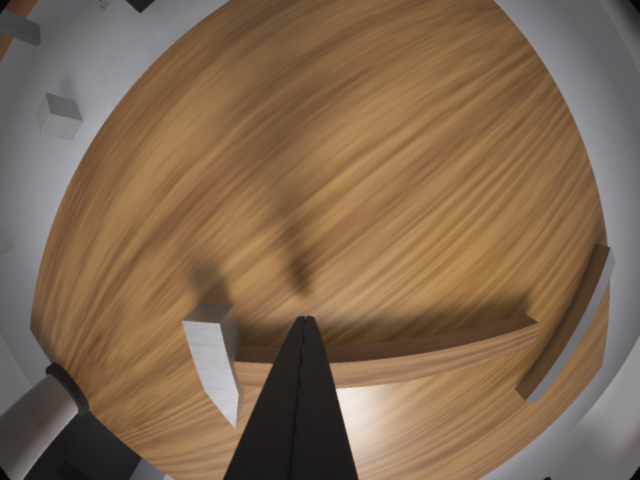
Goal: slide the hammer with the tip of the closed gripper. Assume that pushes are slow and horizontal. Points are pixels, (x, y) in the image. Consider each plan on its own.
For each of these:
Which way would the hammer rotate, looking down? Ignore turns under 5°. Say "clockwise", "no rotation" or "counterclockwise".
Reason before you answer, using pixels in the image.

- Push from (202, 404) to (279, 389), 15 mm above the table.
Center of mass: (246, 365)
Looking along the push, its line passes 25 mm right of the center of mass.
Pushing on the right turns it counterclockwise.
Answer: counterclockwise

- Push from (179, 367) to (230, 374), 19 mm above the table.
Center of mass: (246, 365)
Looking along the push, its line passes 3 mm right of the center of mass.
That leaves almost no lever to turn it.
Answer: no rotation

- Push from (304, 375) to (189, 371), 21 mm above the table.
Center of mass: (246, 365)
Looking along the push, its line passes 2 mm left of the center of mass.
That leaves almost no lever to turn it.
Answer: no rotation

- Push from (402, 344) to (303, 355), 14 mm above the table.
Center of mass: (246, 365)
Looking along the push, its line passes 9 mm right of the center of mass.
The fingertip meets that side 87° from head-on, so it slides along it, and the force ends up near the center of mass.
Answer: no rotation
